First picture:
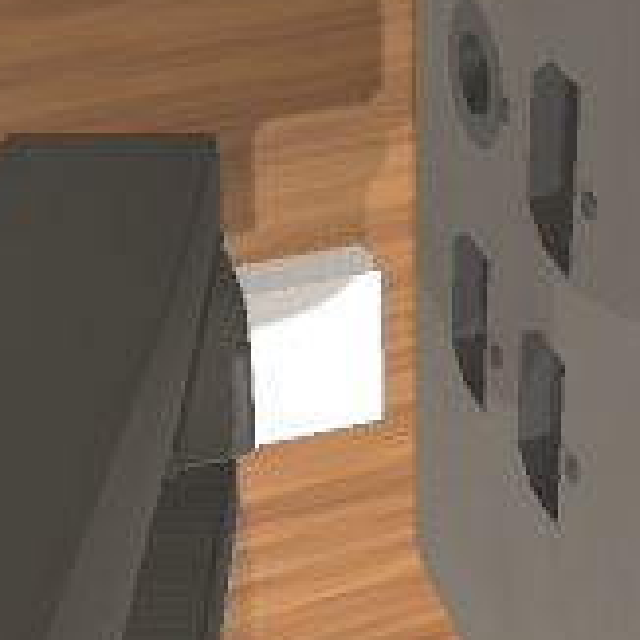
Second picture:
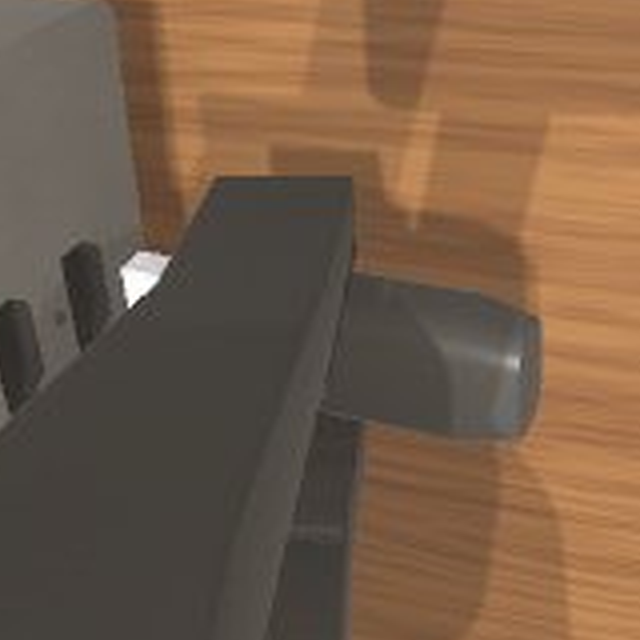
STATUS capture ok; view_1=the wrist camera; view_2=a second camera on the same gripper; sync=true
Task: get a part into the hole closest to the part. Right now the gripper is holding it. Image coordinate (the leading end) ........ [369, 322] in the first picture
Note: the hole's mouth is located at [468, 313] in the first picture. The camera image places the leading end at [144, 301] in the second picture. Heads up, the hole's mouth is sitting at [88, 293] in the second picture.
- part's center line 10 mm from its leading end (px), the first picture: [255, 344]
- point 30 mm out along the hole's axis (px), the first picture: [124, 377]
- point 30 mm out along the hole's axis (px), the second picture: [280, 339]
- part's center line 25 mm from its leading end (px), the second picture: [311, 337]
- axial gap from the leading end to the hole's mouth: 8.7 mm
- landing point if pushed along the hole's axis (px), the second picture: [93, 289]
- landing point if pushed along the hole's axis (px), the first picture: [463, 305]
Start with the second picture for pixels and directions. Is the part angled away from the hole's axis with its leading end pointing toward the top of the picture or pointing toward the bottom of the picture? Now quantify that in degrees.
0.9° down
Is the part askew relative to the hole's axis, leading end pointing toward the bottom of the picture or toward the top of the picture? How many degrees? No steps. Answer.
0.9° down
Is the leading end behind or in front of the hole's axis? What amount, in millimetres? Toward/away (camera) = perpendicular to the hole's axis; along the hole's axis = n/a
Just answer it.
1.0 mm behind
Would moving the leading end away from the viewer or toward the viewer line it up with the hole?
toward
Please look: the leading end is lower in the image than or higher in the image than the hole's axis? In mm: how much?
0.7 mm higher
